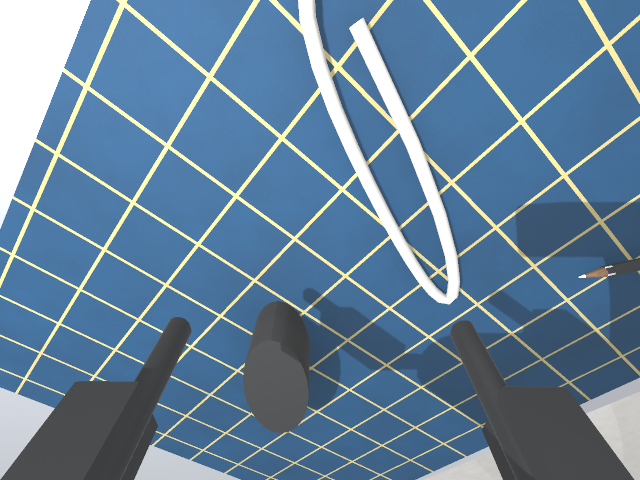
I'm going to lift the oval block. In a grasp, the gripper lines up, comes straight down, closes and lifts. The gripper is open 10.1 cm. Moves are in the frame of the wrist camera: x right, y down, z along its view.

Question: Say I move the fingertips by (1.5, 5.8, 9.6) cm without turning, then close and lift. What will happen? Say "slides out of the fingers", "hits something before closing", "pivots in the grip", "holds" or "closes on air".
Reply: hits something before closing

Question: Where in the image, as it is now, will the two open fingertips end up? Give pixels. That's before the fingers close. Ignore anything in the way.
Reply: (269, 370) and (413, 372)
